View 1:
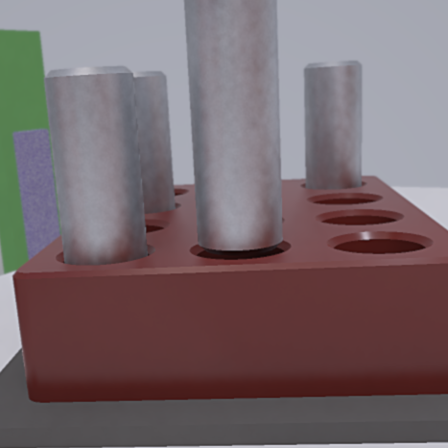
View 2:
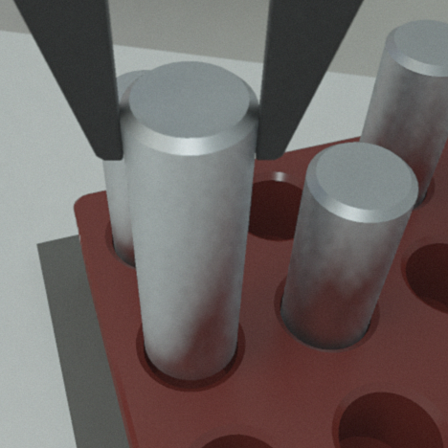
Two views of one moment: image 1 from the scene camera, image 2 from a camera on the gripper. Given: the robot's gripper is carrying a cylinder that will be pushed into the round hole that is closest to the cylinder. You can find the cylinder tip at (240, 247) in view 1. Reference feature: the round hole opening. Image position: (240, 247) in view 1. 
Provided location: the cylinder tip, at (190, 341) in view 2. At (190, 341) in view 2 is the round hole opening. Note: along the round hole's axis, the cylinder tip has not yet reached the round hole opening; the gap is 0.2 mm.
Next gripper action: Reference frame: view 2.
It's lined up and straight, so push it straight in.
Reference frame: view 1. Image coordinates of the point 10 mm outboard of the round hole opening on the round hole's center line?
(238, 215)
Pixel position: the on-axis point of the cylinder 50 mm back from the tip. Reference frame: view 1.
(233, 76)
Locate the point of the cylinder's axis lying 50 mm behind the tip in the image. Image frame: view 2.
(190, 228)
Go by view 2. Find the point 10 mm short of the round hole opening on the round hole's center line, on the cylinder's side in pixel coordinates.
(190, 322)
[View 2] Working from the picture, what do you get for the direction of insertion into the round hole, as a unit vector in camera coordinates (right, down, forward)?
[-0.01, 0.63, 0.78]
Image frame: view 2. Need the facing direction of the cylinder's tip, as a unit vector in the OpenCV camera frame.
[-0.01, 0.63, 0.78]
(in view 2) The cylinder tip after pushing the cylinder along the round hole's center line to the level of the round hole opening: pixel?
(190, 342)
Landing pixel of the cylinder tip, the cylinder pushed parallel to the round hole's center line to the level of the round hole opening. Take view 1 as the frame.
(240, 247)
